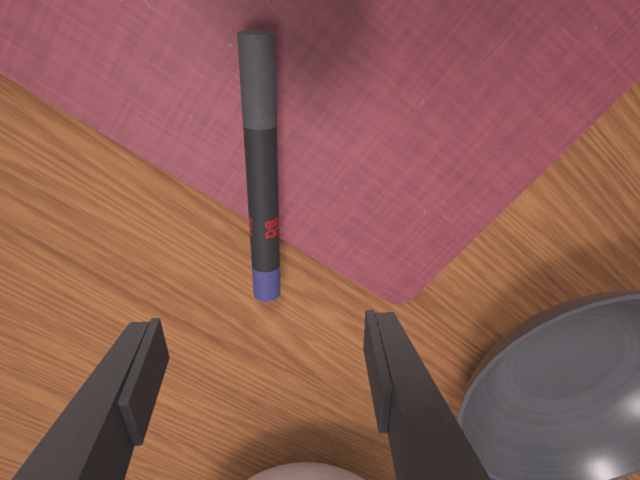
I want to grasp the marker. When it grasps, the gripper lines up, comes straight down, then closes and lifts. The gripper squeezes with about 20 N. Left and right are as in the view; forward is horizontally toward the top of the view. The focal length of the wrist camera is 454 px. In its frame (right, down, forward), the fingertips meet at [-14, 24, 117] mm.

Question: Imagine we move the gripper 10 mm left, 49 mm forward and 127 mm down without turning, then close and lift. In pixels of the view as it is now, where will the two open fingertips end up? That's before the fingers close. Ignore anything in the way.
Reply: [191, 53] and [307, 51]

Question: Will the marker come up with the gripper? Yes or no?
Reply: Yes

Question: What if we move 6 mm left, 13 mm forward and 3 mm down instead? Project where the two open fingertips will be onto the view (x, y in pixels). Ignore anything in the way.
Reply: [132, 290] and [339, 282]

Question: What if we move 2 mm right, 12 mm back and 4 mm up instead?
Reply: [177, 380] and [369, 372]
